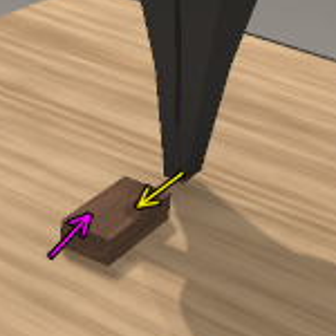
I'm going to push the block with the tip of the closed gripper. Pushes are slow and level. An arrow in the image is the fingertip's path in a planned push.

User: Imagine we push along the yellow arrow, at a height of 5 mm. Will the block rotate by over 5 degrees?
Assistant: No.
